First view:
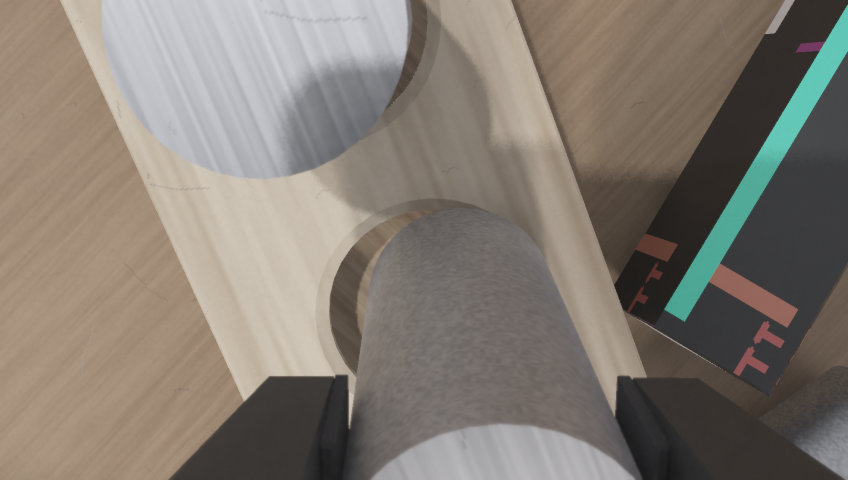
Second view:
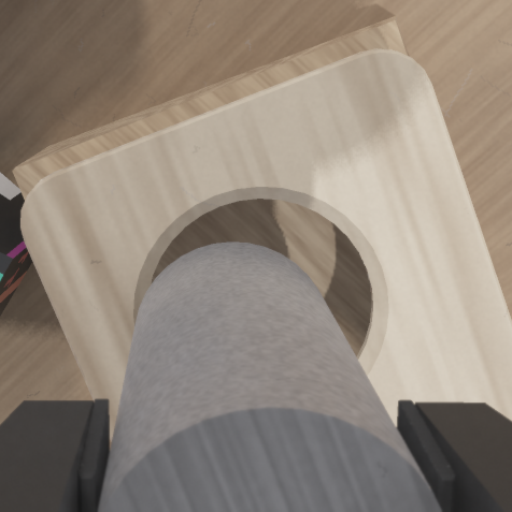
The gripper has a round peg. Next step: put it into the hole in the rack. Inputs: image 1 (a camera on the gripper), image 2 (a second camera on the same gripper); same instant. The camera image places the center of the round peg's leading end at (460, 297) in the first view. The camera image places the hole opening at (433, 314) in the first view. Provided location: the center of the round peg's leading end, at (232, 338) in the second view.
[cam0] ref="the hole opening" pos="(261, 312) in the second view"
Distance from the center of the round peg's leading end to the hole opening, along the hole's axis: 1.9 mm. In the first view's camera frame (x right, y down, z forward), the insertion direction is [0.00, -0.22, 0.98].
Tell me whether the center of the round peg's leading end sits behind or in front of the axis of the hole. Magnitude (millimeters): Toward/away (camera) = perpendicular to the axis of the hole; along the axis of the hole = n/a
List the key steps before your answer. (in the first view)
The first view: tip at (460, 297), hole at (433, 314)
The second view: tip at (232, 338), hole at (261, 312)
Let g be the gap along the axis, d the offset away from the first view's camera, and s the offset to the right in the first view
s ≈ 4.5 mm
In the first view it looks -2.5 mm out along the axis: 0.3 g + 0.95 d - 0.05 s = -2.5
In the second view it looks 2.7 mm out along the axis: 0.29 g - 0.95 d - 0.15 s = 2.7
Solving: g = 1.9 mm, d = -3.0 mm
Answer: 3.0 mm in front
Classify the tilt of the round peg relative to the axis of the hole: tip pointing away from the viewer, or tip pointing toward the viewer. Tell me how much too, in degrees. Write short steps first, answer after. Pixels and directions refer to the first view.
Tip at (460, 297)
50 mm back along its center line: (481, 449)
If it were straight, that would be at (480, 430)
The difference has a component of 19.4 px away from the viewer
At about 8.75 px/mm, that's 19.4 / 8.75 = 2.2 mm
Its back end leans asin(2.2 / 50) = 3° that way, so its tip points toward the viewer
Answer: 3° toward
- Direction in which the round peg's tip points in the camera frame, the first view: [0.00, -0.26, 0.96]
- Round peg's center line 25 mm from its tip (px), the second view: (241, 391)
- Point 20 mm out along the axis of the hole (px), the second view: (272, 356)
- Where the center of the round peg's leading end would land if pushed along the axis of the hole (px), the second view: (232, 334)
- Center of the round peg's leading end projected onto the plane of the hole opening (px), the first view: (460, 293)
